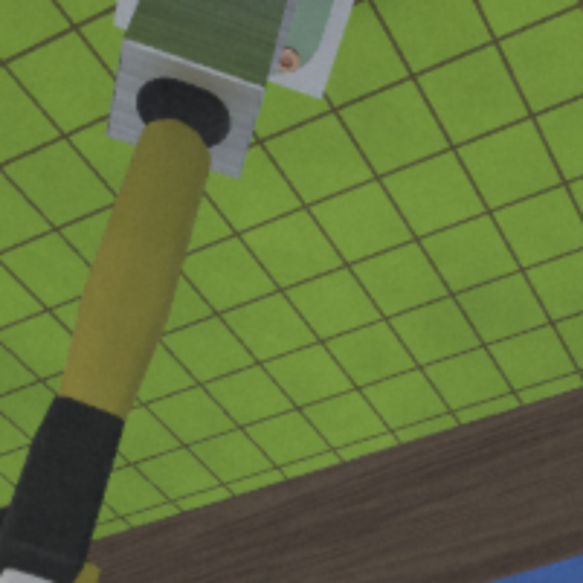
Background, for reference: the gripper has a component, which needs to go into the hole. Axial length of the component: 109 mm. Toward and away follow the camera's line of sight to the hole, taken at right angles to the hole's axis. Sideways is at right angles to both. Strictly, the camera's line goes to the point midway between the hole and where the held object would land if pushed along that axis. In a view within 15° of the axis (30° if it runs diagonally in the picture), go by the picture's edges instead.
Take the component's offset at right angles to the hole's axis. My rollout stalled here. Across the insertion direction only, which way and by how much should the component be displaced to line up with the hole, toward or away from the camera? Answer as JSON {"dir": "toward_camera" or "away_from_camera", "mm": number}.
{"dir": "toward_camera", "mm": 4.1}
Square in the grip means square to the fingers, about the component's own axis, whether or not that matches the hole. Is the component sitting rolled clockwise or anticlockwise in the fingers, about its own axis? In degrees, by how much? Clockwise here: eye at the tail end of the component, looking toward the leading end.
7.7° clockwise
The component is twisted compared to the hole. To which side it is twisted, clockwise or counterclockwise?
Clockwise
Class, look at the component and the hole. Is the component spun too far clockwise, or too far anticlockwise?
clockwise
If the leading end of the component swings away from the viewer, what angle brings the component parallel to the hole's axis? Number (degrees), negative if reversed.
-2.1
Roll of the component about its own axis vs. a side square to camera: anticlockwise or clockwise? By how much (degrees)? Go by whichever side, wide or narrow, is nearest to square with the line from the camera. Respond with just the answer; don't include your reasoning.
14.6° clockwise
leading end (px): [180, 136]
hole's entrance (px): [183, 113]
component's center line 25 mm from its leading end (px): [150, 230]
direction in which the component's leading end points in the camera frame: [-0.01, -0.74, 0.68]
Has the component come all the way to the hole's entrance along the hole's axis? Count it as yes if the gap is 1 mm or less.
yes
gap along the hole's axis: 0.3 mm
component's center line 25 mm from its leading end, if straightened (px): [148, 235]
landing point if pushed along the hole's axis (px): [180, 135]
